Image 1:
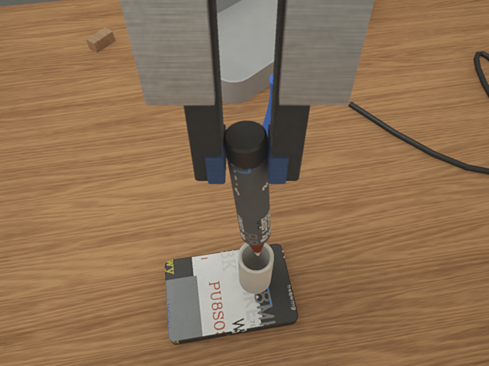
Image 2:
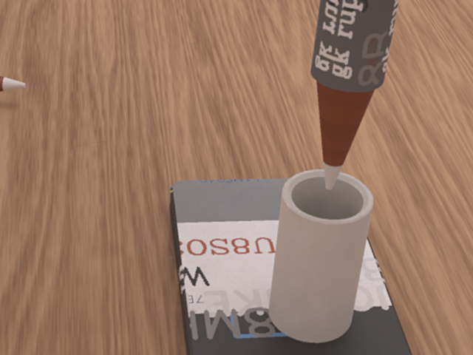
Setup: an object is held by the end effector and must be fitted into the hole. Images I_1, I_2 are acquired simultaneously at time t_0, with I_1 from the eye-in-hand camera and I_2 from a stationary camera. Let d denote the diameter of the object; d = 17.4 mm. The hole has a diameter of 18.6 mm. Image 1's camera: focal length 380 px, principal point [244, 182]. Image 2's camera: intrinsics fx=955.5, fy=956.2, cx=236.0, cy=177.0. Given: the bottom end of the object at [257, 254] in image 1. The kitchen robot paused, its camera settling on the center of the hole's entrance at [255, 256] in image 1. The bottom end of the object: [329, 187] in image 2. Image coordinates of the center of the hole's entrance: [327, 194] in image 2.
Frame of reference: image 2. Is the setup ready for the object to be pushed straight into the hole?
Not yet. Swing the object's top 4° nearer to the camera, pivoting on its leading end. Move the object 1 mm further from the camera. Then push it straight in.
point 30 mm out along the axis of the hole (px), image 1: [256, 235]
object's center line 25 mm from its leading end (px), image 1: [256, 237]
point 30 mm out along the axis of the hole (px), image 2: [343, 93]
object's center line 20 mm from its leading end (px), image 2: [340, 118]
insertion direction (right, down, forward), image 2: [-0.07, 0.81, 0.58]
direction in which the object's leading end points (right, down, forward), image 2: [-0.08, 0.85, 0.52]
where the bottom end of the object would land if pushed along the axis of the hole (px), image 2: [327, 197]
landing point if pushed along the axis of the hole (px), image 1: [257, 256]
